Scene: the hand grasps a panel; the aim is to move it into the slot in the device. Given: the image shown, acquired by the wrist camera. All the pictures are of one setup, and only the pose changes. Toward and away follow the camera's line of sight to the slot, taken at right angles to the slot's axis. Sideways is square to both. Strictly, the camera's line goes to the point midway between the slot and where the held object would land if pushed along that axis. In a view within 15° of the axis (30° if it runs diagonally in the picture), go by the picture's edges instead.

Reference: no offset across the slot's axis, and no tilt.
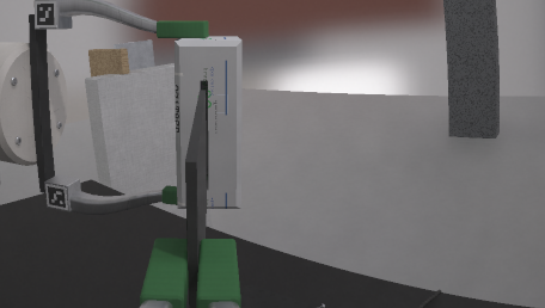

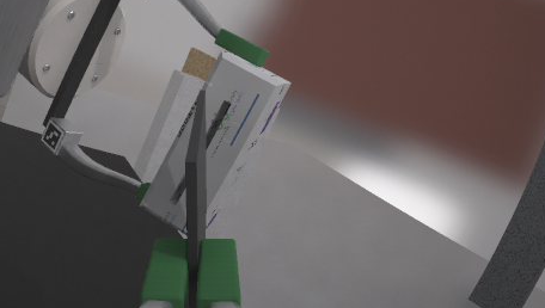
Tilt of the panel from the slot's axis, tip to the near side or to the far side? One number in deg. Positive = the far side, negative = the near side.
8

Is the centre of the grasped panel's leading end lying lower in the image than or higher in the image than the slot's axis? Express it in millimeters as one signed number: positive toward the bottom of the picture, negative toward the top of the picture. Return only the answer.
-0.3

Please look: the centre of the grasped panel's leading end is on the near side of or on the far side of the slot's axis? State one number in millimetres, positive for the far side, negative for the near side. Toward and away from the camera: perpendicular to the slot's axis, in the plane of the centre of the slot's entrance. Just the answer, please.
-5.0

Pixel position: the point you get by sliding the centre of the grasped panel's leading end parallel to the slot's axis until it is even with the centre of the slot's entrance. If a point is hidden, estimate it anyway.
(208, 148)

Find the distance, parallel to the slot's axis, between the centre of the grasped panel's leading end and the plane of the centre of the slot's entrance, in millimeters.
8.7 mm

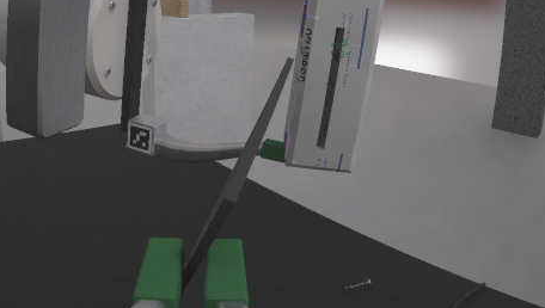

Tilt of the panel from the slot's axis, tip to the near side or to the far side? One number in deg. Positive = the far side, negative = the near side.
-5

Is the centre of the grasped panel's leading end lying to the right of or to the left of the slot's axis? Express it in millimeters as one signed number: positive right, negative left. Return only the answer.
-28.2

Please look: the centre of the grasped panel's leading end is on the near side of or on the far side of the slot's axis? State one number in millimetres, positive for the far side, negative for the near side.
1.0

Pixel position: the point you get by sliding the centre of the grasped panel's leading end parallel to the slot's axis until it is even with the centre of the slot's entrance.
(264, 105)

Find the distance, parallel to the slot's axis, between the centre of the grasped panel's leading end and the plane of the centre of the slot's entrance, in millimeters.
11.5 mm

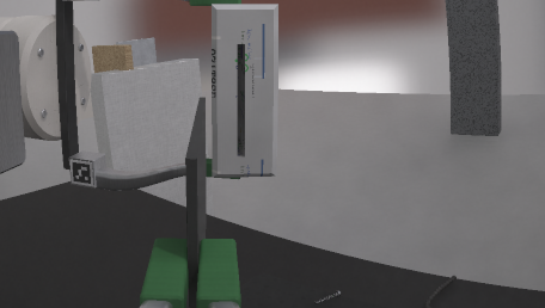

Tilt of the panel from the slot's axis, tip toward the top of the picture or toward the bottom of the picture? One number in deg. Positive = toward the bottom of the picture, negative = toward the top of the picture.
2

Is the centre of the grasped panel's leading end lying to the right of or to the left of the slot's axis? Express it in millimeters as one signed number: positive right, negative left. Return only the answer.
-16.8

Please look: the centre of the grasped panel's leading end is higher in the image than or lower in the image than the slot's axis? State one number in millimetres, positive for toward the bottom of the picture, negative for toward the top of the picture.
19.4

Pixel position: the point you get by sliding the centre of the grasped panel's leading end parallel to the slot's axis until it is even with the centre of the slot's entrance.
(204, 143)

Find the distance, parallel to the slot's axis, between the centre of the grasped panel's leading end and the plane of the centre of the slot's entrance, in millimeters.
Can't tell exactly when looking along the axis: probably 8 to 30 mm. A look from the side would help.

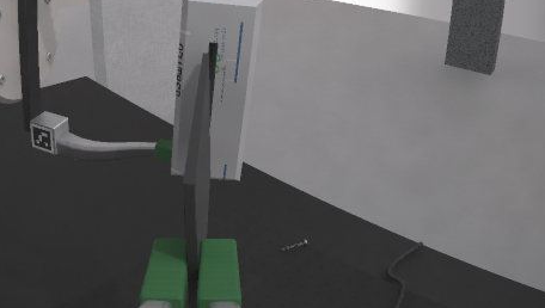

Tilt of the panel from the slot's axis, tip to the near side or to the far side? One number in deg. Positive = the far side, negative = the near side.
2

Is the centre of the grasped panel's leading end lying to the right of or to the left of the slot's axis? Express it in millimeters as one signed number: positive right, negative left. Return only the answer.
-0.1

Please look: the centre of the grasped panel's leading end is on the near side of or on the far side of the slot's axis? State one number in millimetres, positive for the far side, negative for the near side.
3.0

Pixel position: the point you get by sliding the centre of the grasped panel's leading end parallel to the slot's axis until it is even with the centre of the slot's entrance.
(207, 111)

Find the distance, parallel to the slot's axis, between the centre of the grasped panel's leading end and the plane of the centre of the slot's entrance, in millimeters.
3.1 mm

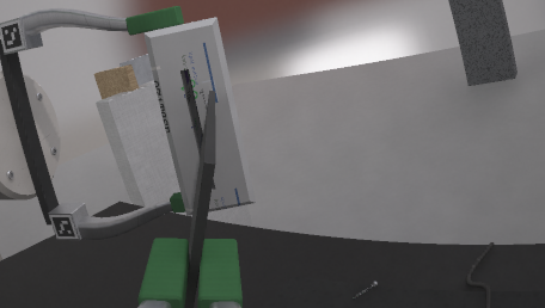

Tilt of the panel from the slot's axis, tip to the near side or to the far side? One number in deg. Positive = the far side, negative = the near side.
0

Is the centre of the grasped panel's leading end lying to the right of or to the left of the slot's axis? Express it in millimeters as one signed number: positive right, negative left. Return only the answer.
3.1

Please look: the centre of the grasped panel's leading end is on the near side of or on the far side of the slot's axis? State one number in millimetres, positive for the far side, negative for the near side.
7.7

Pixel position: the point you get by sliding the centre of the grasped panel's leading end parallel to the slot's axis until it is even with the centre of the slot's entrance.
(203, 150)

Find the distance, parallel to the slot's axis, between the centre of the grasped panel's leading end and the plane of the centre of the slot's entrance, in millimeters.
Can't tell exactly when looking along the axis: probably 0 to 7 mm. A look from the side would help.

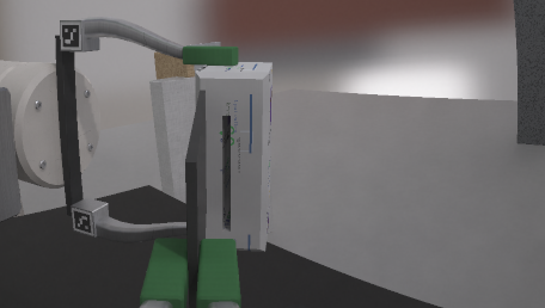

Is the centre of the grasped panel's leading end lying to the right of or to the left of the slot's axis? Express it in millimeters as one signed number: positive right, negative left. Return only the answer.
-13.2

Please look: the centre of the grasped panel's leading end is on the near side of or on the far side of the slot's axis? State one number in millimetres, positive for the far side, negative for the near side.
-6.8

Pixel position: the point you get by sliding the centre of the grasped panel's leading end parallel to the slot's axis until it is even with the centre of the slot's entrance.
(204, 149)

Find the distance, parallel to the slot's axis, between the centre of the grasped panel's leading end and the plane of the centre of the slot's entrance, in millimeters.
3.9 mm

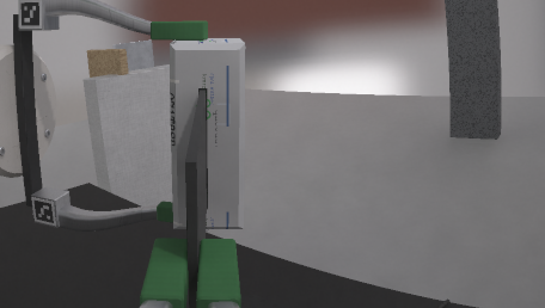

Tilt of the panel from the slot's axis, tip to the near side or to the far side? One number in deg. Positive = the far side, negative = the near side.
0

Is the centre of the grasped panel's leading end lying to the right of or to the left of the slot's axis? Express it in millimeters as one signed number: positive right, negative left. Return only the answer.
0.0

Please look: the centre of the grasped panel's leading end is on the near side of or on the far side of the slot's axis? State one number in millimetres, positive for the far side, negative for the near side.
0.1

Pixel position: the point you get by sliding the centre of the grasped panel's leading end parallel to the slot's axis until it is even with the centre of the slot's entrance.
(203, 151)

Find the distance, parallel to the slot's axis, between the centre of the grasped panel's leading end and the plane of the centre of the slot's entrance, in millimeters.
0.1 mm
